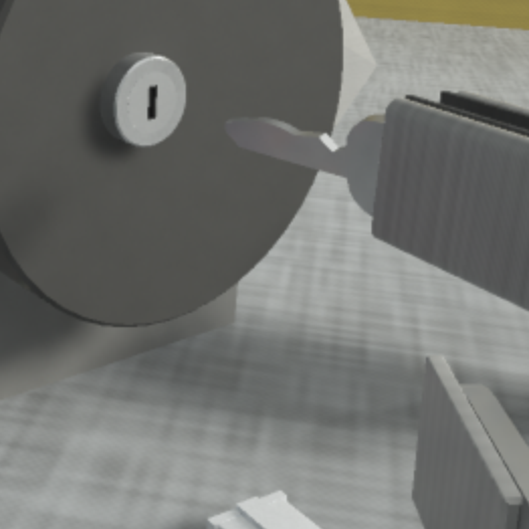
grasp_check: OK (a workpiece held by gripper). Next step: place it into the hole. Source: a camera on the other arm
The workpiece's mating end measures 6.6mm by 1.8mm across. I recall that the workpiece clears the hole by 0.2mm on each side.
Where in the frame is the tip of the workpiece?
(228, 125)
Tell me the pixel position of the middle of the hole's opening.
(152, 102)
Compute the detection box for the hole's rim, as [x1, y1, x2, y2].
[147, 84, 157, 120]
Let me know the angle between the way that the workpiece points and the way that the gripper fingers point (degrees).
15°
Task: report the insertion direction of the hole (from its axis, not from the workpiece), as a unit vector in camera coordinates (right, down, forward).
[-0.62, -0.26, 0.74]
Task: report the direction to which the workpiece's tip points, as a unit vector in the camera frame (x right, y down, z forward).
[-0.71, -0.24, 0.66]
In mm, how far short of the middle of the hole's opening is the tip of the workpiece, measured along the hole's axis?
22.0 mm
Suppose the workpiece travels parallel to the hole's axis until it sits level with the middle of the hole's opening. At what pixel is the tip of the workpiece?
(153, 99)
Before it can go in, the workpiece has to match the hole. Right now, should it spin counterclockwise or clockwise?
clockwise
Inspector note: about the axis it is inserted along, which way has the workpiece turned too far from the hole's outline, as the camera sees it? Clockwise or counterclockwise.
counterclockwise
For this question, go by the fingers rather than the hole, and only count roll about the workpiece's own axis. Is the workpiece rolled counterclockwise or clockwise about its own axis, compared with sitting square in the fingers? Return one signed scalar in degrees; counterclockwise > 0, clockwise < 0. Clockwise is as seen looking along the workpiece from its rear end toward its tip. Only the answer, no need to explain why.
15
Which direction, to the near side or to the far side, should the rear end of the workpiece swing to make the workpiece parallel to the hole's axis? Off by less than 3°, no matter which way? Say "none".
near side
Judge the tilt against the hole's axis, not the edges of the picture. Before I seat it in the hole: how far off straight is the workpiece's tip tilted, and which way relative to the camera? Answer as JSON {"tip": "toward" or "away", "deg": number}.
{"tip": "toward", "deg": 7}
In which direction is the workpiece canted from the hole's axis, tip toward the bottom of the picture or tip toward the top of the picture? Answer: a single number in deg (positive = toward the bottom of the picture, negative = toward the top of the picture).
3
